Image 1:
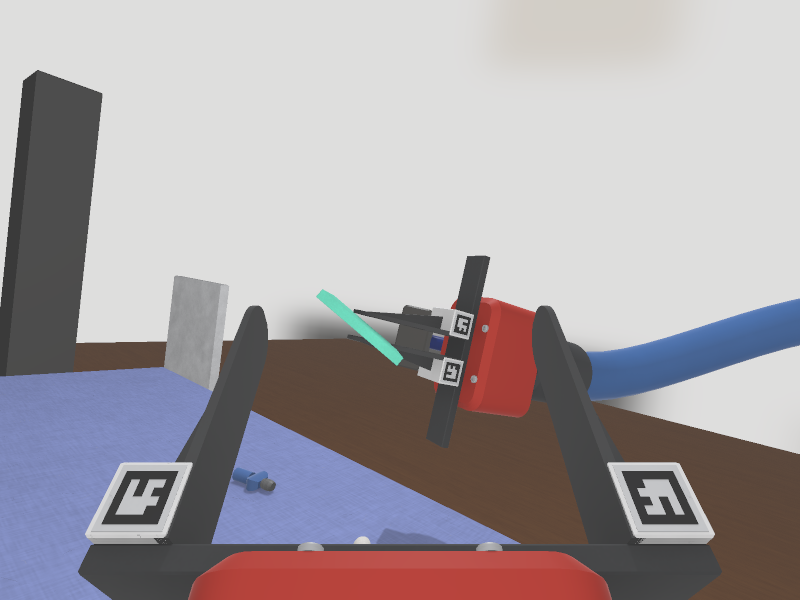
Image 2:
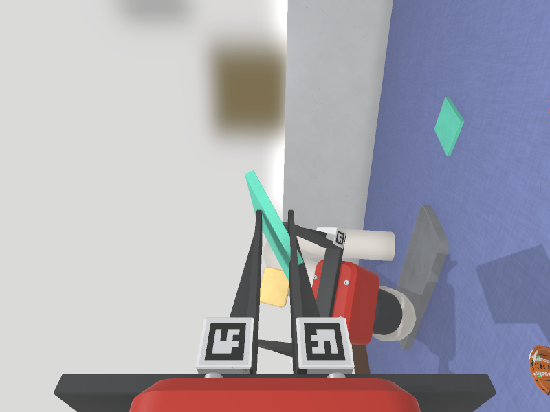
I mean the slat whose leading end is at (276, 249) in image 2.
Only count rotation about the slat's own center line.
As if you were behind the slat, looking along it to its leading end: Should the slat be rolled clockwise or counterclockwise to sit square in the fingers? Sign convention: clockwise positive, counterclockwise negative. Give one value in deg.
+27
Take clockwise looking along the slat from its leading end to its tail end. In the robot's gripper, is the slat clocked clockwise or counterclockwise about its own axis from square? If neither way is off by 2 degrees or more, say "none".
clockwise
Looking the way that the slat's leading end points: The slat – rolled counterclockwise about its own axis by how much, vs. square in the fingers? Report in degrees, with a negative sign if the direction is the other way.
+27
